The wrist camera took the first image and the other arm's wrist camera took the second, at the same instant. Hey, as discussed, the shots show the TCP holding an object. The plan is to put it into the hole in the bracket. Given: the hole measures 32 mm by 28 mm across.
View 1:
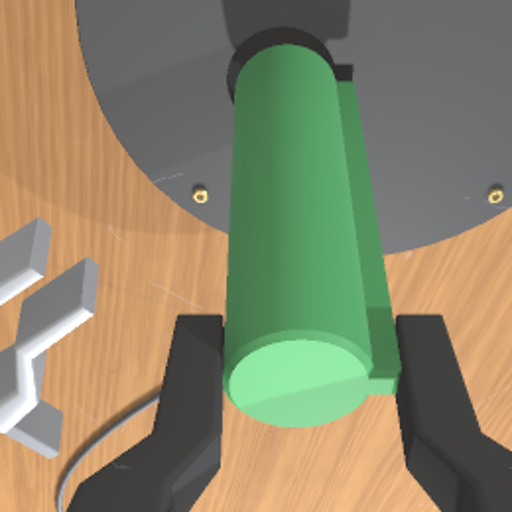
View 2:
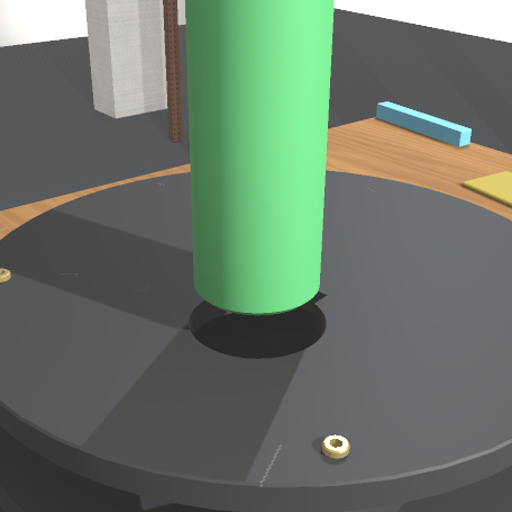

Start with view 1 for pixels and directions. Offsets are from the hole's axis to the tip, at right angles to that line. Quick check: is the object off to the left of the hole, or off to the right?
It's off to the right.

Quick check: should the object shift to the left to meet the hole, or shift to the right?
It should shift to the left.

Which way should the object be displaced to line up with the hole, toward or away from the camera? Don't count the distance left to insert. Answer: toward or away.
away

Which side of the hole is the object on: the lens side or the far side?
the lens side

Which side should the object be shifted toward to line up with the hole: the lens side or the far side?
the far side
